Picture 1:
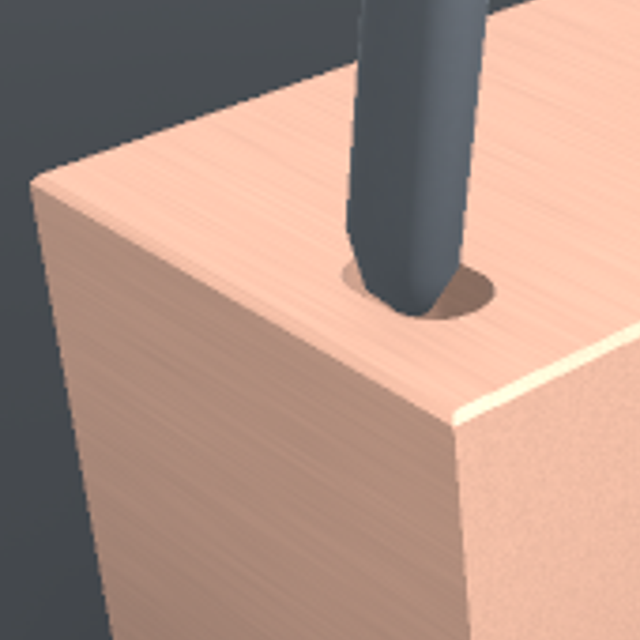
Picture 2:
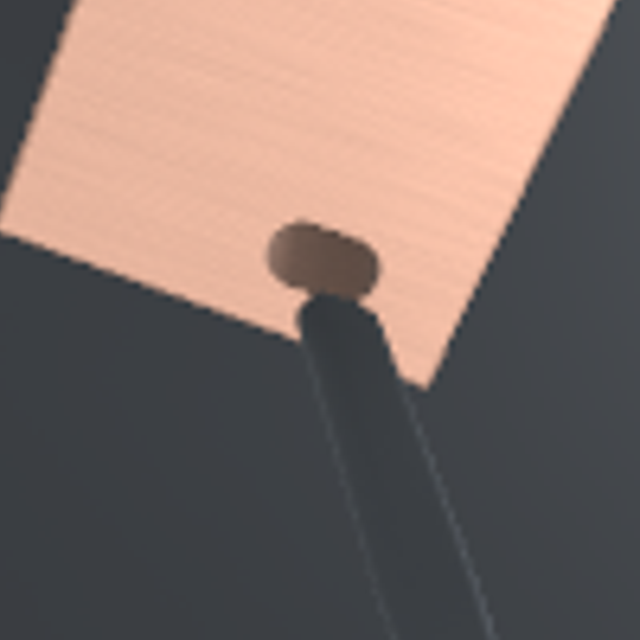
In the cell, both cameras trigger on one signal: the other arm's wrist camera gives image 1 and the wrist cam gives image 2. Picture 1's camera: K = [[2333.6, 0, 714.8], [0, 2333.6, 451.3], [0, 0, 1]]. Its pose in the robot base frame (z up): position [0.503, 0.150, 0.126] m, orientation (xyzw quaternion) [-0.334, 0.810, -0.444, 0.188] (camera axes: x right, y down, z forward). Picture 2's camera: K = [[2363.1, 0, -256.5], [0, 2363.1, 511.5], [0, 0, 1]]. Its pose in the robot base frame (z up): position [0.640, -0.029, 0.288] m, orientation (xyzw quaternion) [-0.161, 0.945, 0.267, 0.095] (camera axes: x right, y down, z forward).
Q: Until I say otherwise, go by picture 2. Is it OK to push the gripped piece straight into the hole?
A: No. Swing the gripped piece's tail end 10.8° left, pivoting on its leading end. Roll it 3.3° clockwise, as seen from its tail end. Move the gripped piece 1.7 mm left and 4.2 mm toward the camera. Then guide it straight in.
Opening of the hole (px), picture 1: (417, 281)
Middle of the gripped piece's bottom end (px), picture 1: (397, 295)
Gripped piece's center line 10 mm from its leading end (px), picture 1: (409, 164)
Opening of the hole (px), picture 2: (323, 262)
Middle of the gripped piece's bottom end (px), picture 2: (332, 306)
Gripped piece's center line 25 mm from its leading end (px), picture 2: (368, 414)
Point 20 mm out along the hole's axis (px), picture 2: (310, 341)
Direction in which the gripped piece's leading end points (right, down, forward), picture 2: [0.08, -0.49, 0.87]
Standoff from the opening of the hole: 1.4 mm
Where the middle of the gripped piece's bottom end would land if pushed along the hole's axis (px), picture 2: (333, 301)
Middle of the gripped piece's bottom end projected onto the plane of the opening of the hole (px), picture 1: (399, 313)

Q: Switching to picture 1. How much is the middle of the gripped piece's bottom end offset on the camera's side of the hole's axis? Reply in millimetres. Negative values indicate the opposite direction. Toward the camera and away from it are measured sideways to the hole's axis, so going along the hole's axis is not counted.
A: +4.3

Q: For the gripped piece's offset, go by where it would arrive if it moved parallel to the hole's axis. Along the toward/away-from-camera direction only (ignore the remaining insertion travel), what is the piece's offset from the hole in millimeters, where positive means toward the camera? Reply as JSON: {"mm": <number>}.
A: {"mm": 4.3}
